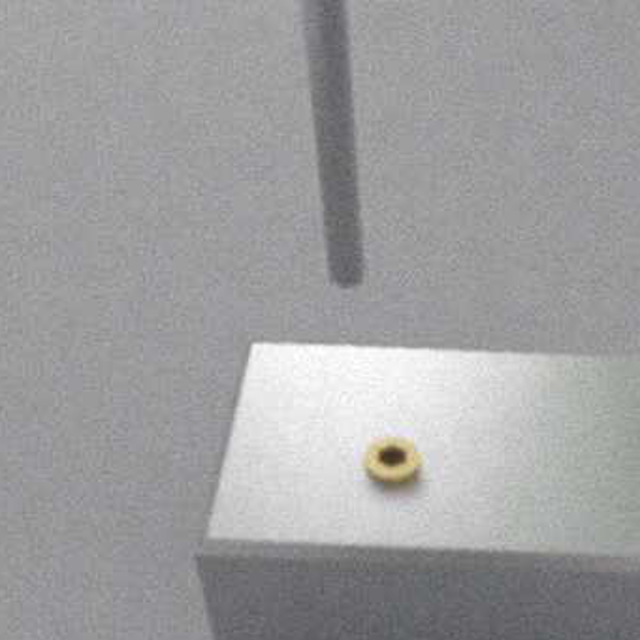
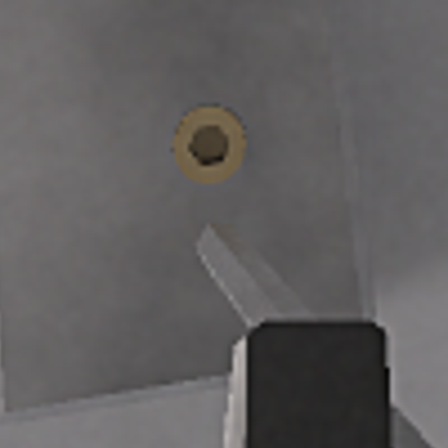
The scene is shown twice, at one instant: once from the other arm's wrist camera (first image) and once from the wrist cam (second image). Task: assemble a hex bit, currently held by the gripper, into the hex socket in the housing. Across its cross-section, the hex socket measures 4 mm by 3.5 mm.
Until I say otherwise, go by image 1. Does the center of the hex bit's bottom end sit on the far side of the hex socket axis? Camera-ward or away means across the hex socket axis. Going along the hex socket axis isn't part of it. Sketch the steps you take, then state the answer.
Tip at (347, 278), hex socket at (392, 456)
Gap along the axis ≈ 26.0 mm
Pushed straight in, it lands at (357, 453)
Its miss has a component of 3.9 px away from the camera
Scale that way ≈ 6.02 px/mm
Offset = 3.9 / 6.02 = 0.6 mm
Answer: Yes

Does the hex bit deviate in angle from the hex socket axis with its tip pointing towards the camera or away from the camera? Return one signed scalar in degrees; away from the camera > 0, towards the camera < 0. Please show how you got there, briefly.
If it were straight, the hex bit would be seen about 53° from end-on
It's seen about 46° from end-on
Its back end leans 53 - 46 = 7° towards the camera, so its tip points away from the camera
Answer: 7
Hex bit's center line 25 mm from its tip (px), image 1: (329, 62)
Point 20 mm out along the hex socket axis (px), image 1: (388, 326)
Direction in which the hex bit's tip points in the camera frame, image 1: [0.01, 0.61, 0.80]
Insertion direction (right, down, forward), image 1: [0.00, 0.70, 0.72]
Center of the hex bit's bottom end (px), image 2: (218, 244)
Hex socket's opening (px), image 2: (209, 145)
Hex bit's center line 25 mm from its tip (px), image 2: (270, 310)
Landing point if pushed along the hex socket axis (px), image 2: (212, 192)

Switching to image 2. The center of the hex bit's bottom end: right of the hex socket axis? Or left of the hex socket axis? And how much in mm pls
Right, 0.4 mm
